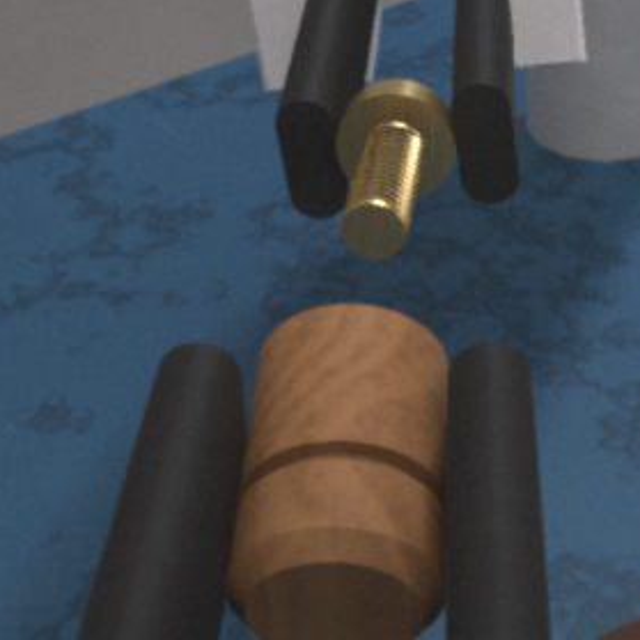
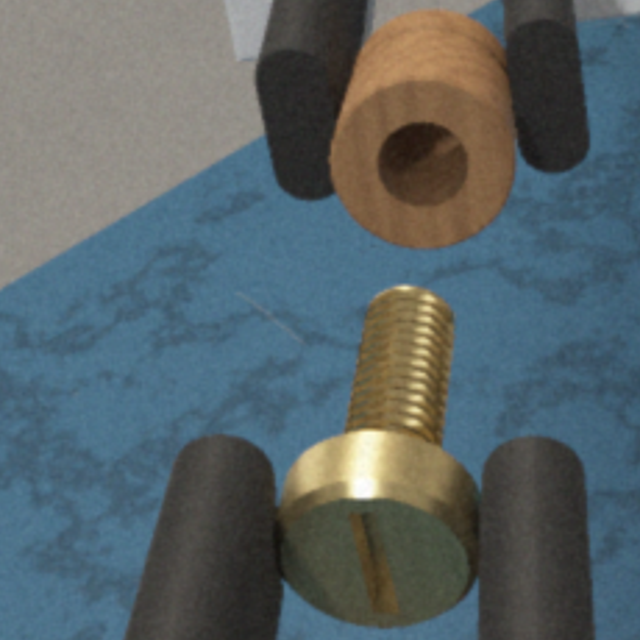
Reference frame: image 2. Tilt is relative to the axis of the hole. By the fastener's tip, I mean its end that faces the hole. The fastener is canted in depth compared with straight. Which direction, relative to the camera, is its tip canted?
Toward the camera
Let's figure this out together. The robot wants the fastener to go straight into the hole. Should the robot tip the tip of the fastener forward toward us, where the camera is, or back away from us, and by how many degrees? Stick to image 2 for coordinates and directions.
Back away from us, 15 degrees.
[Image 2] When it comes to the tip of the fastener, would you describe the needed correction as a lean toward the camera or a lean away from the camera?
Away
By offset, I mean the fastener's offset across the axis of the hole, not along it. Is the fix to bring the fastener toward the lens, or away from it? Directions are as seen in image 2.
Toward the lens, 4.9 mm.
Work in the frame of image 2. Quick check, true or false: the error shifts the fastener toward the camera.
False
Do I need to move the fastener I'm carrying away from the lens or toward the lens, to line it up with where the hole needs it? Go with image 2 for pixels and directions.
I need to move it toward the lens.
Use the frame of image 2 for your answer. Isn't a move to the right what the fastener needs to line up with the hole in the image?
No
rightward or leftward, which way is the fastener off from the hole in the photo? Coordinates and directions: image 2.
rightward
